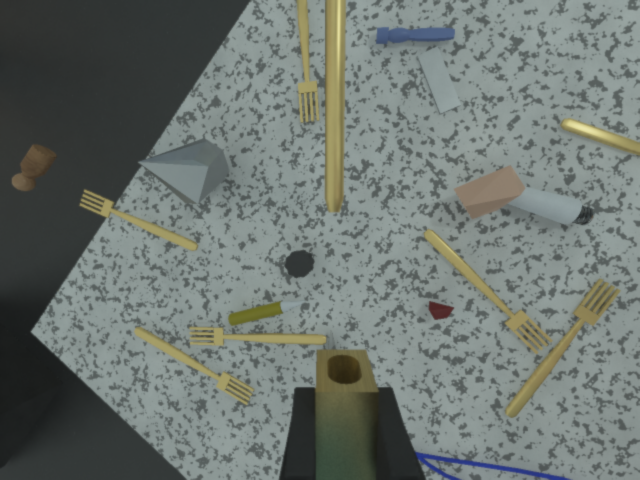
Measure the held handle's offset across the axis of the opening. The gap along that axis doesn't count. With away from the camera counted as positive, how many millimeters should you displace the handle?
-13.6 mm
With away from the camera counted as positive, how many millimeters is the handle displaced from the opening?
13.6 mm
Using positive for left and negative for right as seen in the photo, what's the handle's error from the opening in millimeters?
+3.2 mm
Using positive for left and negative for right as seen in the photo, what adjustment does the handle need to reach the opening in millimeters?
-3.2 mm
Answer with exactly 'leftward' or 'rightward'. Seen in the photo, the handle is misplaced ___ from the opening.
leftward
